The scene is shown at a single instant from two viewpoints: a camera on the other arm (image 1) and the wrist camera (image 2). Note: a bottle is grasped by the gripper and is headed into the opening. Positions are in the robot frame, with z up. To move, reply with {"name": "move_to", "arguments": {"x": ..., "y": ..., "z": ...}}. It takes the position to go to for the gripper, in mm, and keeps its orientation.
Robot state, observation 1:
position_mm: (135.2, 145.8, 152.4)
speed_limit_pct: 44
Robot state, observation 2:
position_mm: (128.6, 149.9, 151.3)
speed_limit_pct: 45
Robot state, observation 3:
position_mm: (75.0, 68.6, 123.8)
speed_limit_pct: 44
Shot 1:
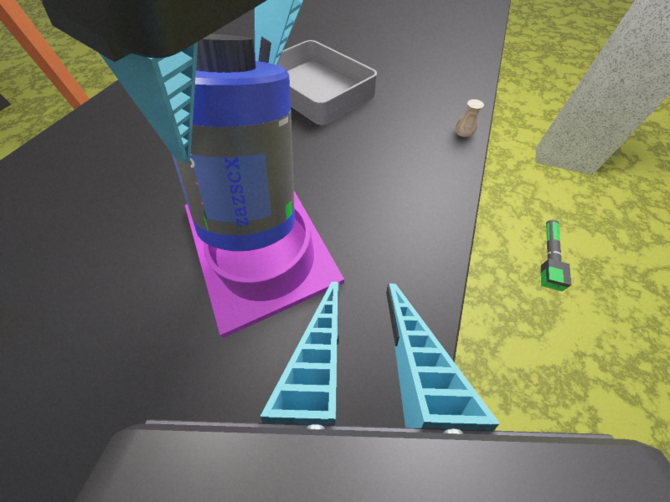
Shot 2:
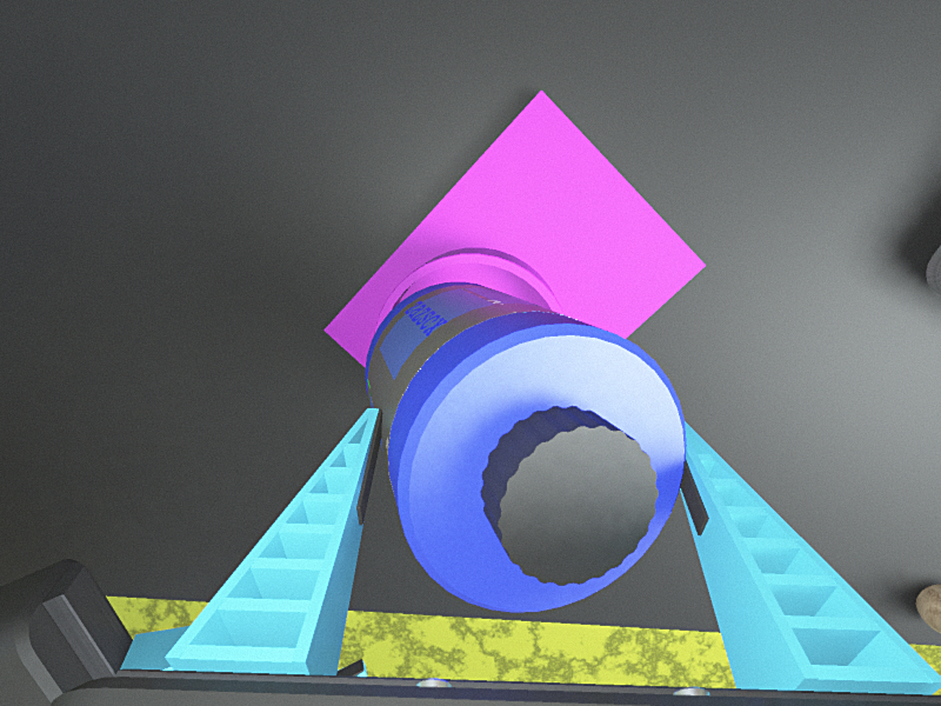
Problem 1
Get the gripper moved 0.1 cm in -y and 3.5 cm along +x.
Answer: {"name": "move_to", "arguments": {"x": 110.0, "y": 67.6, "z": 123.8}}
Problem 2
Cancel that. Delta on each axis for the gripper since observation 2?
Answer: (-53.6, -81.3, -27.5)
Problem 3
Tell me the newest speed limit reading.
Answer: 44%
